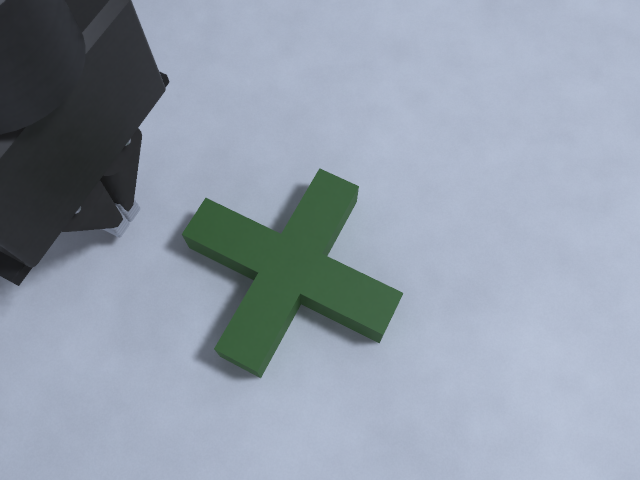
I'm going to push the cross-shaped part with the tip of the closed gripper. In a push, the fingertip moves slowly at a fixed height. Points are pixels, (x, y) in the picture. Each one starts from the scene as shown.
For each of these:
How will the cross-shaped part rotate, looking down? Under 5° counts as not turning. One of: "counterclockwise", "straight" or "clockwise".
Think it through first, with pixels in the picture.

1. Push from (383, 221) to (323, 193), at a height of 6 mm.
Center of mass: (291, 269)
Looking along the push, its line passes 43 mm right of the center of mass.
Pushing on the right turns it counterclockwise.
Answer: counterclockwise

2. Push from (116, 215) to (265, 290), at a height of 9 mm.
Center of mass: (291, 269)
Looking along the push, its line passes 15 mm right of the center of mass.
Pushing on the right turns it counterclockwise.
Answer: counterclockwise

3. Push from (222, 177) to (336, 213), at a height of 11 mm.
Center of mass: (291, 269)
Looking along the push, its line passes 33 mm left of the center of mass.
Pushing on the left turns it clockwise.
Answer: clockwise

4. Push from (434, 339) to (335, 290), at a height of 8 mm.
Center of mass: (291, 269)
The line of the push goes through the center of mass.
That leaves almost no lever to turn it.
Answer: straight

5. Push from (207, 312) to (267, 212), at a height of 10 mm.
Center of mass: (291, 269)
Looking along the push, its line passes 24 mm left of the center of mass.
Pushing on the left turns it clockwise.
Answer: clockwise

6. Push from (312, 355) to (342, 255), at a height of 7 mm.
Center of mass: (291, 269)
Looking along the push, its line passes 21 mm right of the center of mass.
Pushing on the right turns it counterclockwise.
Answer: counterclockwise

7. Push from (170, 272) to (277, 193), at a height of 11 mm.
Center of mass: (291, 269)
Looking along the push, its line passes 34 mm left of the center of mass.
Pushing on the left turns it clockwise.
Answer: clockwise

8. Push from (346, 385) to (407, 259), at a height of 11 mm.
Center of mass: (291, 269)
Looking along the push, its line passes 46 mm right of the center of mass.
Pushing on the right turns it counterclockwise.
Answer: counterclockwise
